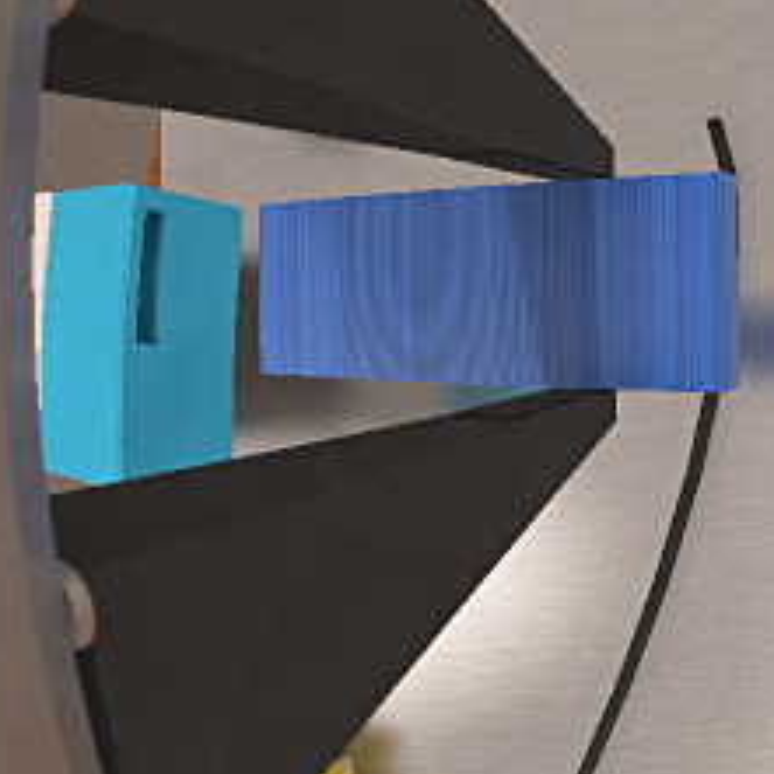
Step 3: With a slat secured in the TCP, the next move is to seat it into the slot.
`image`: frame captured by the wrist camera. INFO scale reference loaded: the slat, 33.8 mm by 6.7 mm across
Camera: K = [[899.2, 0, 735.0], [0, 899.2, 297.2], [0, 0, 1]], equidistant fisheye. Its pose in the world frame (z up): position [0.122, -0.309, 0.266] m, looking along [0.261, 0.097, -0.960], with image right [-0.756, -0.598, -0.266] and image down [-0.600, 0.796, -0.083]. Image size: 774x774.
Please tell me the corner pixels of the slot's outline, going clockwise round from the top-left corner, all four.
(145, 207), (166, 211), (156, 344), (135, 343)
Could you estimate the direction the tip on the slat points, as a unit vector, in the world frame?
[0.79, 0.61, 0.00]
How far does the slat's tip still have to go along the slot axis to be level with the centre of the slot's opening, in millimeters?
59 mm
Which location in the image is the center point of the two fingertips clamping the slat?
(595, 283)
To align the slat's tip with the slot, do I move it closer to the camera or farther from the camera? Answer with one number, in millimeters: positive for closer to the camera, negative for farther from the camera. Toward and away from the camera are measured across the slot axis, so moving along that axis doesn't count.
-13
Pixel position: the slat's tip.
(269, 288)
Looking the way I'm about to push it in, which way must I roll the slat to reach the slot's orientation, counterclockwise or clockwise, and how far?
Clockwise, 5.9°.
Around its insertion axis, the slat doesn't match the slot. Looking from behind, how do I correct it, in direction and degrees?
Clockwise by 5.9°
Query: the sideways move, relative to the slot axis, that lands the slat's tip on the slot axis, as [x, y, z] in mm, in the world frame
[2.7, -3.6, -13.1]
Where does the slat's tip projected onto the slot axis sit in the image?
(312, 273)
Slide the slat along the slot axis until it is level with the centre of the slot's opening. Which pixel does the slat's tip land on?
(109, 289)
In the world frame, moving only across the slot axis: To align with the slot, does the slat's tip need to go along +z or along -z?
-z
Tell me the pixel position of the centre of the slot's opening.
(150, 276)
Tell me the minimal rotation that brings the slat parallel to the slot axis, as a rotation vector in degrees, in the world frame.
[0, 0, -1]
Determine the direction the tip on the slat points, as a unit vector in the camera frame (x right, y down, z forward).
[-0.96, 0.01, 0.27]
